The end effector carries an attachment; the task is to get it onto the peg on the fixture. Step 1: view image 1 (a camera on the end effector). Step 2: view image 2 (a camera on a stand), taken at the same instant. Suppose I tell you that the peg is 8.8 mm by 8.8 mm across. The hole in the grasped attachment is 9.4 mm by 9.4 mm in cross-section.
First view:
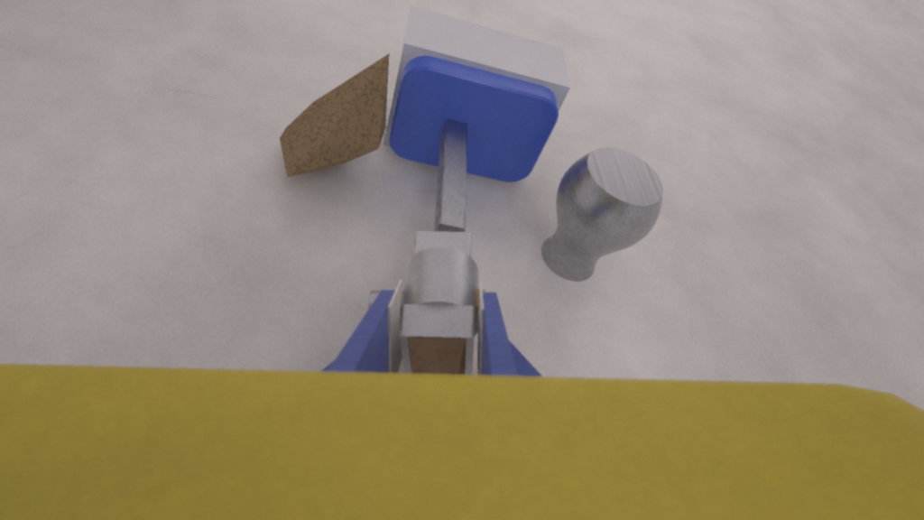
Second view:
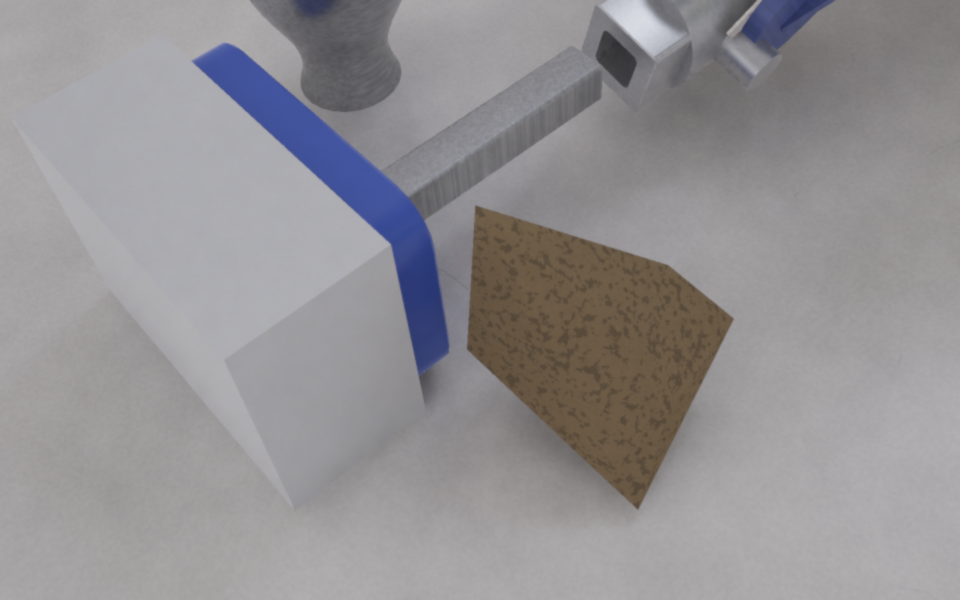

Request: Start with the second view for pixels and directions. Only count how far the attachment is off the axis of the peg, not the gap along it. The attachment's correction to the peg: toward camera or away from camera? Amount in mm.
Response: Away from camera, 1.0 mm.
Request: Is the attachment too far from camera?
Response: No
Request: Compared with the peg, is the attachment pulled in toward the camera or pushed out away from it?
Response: Pulled in
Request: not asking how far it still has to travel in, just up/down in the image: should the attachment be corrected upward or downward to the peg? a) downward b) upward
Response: b
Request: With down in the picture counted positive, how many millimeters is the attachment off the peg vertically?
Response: 1.2 mm
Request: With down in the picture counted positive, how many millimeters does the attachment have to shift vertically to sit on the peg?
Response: -1.2 mm
